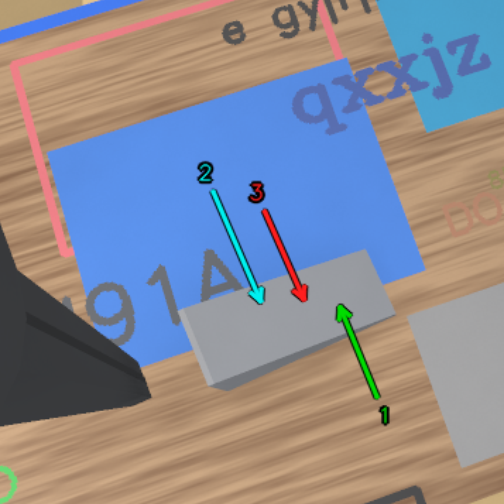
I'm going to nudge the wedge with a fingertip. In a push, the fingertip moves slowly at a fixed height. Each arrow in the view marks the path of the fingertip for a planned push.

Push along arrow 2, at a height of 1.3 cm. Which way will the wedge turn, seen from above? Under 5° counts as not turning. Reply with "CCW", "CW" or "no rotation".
no rotation
